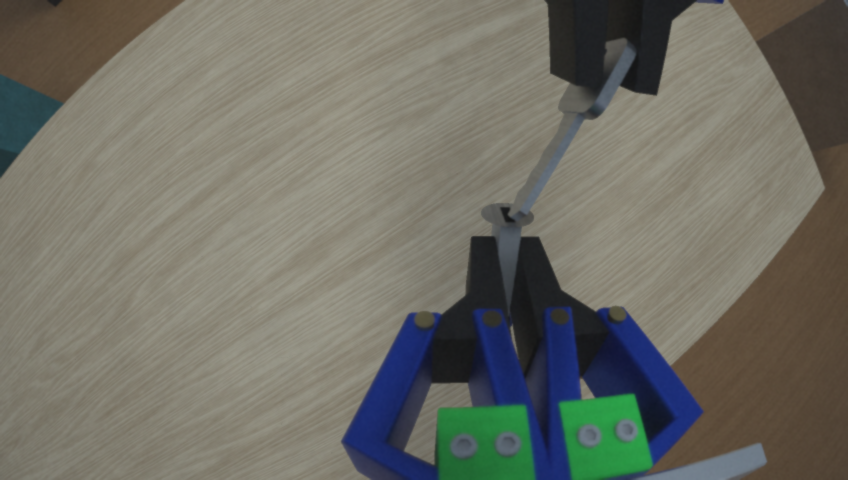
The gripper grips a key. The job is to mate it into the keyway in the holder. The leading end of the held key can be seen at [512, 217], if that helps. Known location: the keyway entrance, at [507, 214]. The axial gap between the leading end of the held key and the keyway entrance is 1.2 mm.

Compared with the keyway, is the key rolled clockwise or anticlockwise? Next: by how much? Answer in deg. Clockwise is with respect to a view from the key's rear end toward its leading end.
0 deg

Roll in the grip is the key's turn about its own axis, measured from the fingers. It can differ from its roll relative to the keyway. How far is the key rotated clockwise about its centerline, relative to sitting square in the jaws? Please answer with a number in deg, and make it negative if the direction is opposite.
-3

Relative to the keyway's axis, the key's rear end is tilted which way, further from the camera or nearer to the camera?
further

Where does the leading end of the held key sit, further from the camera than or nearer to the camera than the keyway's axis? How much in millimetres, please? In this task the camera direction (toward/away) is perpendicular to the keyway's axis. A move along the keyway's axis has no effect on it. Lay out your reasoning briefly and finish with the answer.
Leading end at [512, 217], keyway at [507, 214]
Gap along the axis ≈ 1.2 mm
Pushed straight in, it lands at [512, 221]
Its miss has a component of 6.8 px nearer to the camera
Scale that way ≈ 1.66 px/mm
Offset = 6.8 / 1.66 = 4.1 mm
Final answer: 4.1 mm nearer

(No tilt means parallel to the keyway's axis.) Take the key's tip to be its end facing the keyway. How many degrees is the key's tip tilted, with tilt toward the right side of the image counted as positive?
-26°

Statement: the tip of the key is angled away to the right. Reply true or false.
false

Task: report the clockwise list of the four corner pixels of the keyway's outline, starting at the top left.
[499, 207], [509, 207], [516, 222], [505, 222]

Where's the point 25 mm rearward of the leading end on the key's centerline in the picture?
[561, 137]

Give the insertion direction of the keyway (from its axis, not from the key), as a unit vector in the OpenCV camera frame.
[0.00, 0.86, 0.51]

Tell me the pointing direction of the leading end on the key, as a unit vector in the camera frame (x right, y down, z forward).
[-0.49, 0.83, 0.26]

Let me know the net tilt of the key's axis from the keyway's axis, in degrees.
32
